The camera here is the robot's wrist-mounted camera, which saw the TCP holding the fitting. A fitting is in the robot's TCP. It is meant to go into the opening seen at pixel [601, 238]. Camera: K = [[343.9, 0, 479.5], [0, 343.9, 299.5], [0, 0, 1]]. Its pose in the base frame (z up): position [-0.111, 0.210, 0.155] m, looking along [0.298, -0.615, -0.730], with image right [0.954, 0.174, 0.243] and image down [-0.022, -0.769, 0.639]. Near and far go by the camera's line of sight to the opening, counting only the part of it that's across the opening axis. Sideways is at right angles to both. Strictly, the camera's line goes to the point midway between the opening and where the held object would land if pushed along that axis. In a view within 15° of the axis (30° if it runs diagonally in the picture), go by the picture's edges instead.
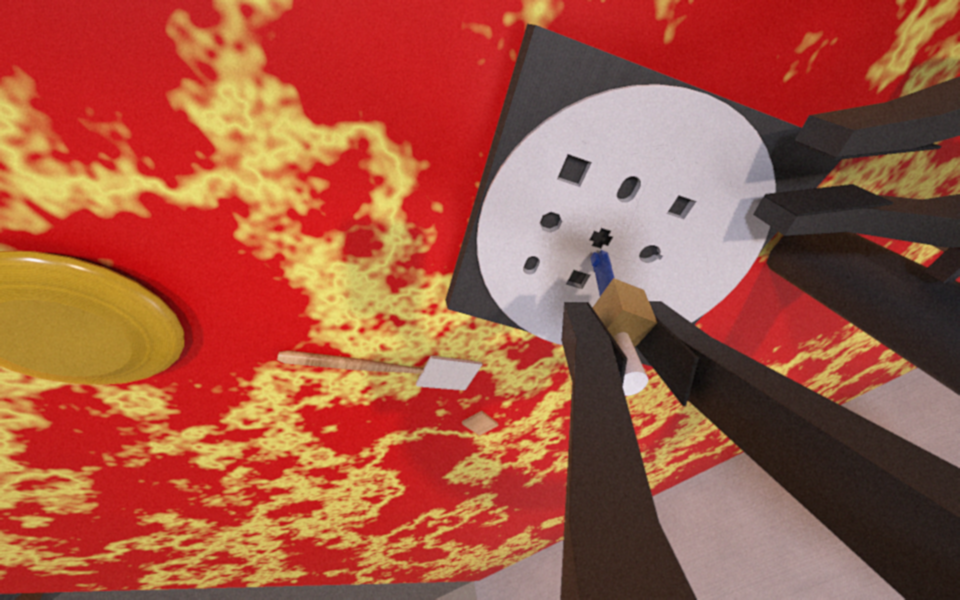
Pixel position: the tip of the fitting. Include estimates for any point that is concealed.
(599, 257)

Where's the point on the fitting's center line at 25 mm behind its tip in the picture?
(607, 287)

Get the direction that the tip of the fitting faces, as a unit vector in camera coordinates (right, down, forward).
[0.15, -0.60, 0.79]

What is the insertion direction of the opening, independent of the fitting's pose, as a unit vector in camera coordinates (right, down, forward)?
[0.07, -0.58, 0.81]

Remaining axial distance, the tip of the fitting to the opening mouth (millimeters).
2.4 mm

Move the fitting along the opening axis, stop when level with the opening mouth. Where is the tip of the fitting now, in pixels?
(598, 255)

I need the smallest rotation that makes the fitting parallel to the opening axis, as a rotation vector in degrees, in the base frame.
[-2, 4, -1]

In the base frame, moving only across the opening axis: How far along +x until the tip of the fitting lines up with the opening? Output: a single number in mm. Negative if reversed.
-1.9

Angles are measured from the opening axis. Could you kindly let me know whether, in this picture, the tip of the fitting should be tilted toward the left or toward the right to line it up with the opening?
The tip should be tilted toward the left.

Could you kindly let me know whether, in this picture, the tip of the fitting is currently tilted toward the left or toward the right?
The tip is tilted toward the right.

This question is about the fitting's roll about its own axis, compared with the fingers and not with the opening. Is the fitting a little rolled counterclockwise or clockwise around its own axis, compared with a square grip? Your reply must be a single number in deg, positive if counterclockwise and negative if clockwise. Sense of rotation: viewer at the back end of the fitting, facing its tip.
-20

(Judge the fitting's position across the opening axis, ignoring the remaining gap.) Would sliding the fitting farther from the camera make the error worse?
Yes

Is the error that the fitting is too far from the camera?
Yes

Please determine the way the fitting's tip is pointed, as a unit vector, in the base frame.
[0.39, 0.00, -0.92]

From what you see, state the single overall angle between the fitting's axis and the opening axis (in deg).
5
